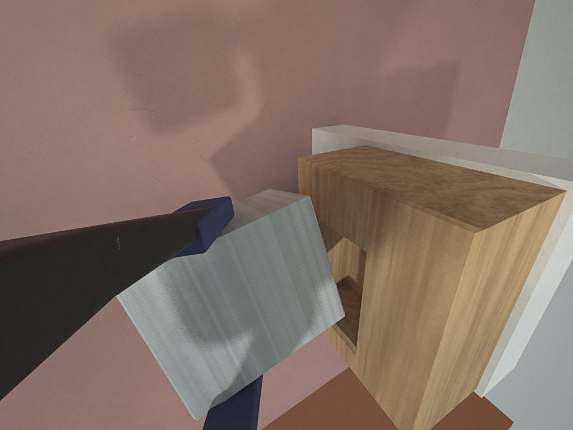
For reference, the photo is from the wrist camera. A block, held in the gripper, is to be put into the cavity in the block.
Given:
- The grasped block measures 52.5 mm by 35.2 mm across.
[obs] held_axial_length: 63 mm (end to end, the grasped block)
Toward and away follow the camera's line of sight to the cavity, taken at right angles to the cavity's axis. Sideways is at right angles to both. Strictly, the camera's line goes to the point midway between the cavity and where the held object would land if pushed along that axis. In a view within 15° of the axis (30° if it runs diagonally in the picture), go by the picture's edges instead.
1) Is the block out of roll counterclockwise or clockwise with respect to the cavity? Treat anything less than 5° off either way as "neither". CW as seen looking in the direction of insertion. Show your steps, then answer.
Across its leading end, its midline runs from (288, 192) to (321, 294)
Matched to the cavity, that would run from (296, 195) to (314, 288)
So it's rolled about 13° counterclockwise
Answer: Counterclockwise
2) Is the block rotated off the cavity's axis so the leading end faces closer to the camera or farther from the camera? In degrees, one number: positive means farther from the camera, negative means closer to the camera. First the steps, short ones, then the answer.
If it were straight, the block would be seen about 64° from end-on
It's seen about 69° from end-on
Its tail end leans 69 - 64 = 5° farther from the camera, so its leading end points closer to the camera
Answer: -5
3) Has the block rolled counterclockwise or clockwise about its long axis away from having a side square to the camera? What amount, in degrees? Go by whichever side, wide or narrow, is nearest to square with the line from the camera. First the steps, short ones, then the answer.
Across its leading end, its midline runs from (288, 192) to (321, 294)
Square to the camera, that would run from (278, 196) to (335, 301)
So it's rolled about 28° clockwise
Answer: 28° clockwise
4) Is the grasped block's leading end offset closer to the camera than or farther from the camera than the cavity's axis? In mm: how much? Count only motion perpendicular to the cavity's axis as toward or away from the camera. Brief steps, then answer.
Leading end at (306, 247), cavity at (331, 281)
Gap along the axis ≈ 11.3 mm
Pushed straight in, it lands at (327, 239)
Its miss has a component of 12.5 px closer to the camera
Scale that way ≈ 1.06 px/mm
Offset = 12.5 / 1.06 = 11.8 mm
Answer: 11.8 mm closer
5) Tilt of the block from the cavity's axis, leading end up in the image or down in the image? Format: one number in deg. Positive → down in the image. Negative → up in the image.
-8
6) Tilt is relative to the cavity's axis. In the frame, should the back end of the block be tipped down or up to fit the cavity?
up
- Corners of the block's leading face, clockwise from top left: (272, 189), (310, 196), (344, 312), (303, 280)
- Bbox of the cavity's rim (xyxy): [310, 216, 362, 349]
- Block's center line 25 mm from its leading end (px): (254, 275)
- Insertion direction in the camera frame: [0.88, -0.24, 0.41]
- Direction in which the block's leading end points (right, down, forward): [0.84, -0.40, 0.35]
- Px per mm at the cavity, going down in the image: 2.2
